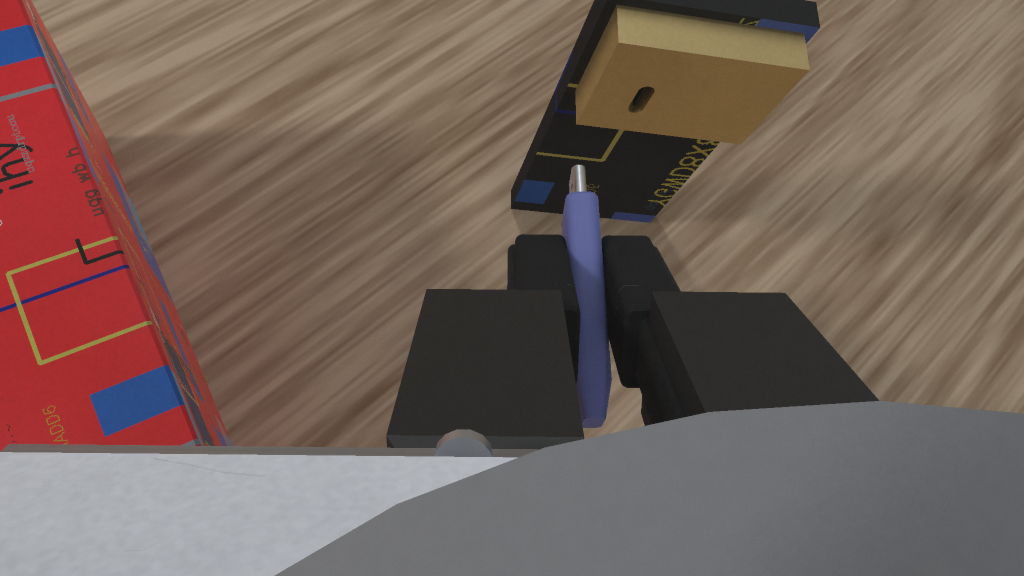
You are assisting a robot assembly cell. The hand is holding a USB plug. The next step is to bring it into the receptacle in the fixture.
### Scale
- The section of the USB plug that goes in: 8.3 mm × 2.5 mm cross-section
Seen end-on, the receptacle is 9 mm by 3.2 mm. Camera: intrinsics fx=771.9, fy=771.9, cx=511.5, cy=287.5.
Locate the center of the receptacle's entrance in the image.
(640, 100)
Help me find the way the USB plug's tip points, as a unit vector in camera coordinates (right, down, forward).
[-0.03, -0.93, 0.37]
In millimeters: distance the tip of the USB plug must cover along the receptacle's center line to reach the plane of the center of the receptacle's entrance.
16.9 mm
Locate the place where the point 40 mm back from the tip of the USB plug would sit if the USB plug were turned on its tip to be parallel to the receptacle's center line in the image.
(581, 384)
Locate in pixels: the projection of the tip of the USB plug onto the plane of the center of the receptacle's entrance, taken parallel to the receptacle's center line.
(575, 98)
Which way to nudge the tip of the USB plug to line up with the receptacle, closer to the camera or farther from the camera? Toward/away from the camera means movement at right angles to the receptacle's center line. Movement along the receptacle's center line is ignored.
farther
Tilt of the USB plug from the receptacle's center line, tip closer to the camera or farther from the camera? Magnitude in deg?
farther, 1°
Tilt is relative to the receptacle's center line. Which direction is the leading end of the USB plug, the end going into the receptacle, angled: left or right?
left
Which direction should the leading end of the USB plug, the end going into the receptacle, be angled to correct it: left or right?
right
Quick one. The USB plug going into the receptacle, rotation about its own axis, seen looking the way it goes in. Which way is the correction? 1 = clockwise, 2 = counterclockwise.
1
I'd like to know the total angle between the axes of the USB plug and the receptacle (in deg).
2°
